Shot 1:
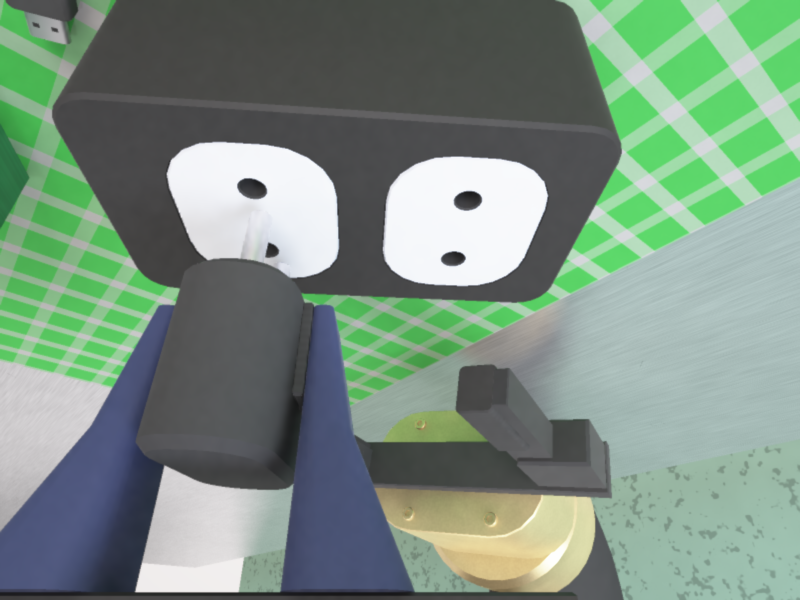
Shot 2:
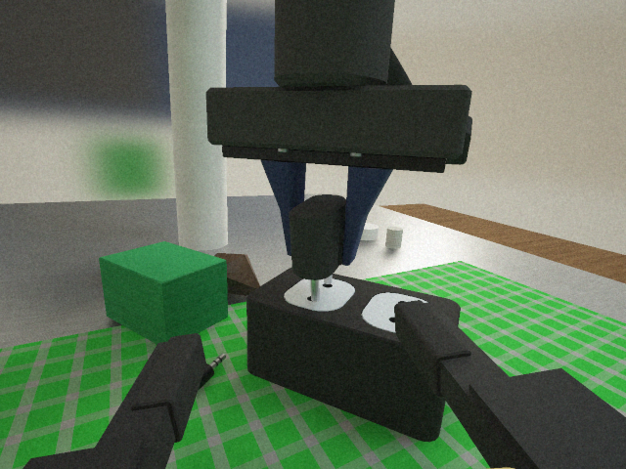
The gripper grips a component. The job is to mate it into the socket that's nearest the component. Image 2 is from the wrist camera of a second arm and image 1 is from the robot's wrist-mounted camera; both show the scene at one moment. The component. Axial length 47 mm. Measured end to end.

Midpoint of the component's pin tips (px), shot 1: (272, 242)
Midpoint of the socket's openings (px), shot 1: (259, 221)
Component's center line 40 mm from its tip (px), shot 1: (234, 429)
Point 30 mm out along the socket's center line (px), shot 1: (233, 348)
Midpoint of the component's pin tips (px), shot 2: (322, 291)
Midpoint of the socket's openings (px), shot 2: (320, 291)
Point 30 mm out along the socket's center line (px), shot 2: (323, 238)
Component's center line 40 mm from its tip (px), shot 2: (320, 218)
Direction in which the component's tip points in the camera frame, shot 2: [0.03, 0.94, 0.33]
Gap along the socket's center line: 2.4 mm
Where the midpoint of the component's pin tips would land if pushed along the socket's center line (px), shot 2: (321, 295)
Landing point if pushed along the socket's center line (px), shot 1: (274, 233)

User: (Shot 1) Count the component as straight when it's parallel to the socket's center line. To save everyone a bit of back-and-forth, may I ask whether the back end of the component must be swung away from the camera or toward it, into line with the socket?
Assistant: Toward

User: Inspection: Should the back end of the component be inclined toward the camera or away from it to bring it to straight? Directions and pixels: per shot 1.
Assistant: The back end should be inclined 6° toward the camera.

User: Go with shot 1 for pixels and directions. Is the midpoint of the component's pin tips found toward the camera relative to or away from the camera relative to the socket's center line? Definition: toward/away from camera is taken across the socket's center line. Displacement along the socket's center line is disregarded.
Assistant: Away

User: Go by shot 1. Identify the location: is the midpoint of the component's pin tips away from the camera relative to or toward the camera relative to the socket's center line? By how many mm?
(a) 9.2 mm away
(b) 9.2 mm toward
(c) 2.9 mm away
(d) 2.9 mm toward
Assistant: c

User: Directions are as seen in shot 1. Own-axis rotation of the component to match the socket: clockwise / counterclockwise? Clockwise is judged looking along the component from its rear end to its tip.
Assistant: Clockwise

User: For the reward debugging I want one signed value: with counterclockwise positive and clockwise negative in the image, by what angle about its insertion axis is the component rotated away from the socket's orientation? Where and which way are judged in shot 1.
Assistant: 4°

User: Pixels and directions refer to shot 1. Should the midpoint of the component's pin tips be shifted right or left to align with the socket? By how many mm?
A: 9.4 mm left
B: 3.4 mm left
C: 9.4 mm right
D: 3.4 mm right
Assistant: B

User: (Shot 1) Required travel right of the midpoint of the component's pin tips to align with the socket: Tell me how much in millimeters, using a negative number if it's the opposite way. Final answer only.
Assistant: -3.4

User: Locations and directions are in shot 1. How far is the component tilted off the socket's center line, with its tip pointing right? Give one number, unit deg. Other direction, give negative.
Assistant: 1

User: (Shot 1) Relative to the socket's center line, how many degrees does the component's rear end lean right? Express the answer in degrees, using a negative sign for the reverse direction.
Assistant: -1

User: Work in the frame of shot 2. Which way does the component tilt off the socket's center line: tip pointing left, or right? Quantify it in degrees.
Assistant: Right, 4 degrees

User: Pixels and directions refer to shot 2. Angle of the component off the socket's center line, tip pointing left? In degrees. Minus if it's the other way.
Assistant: -4
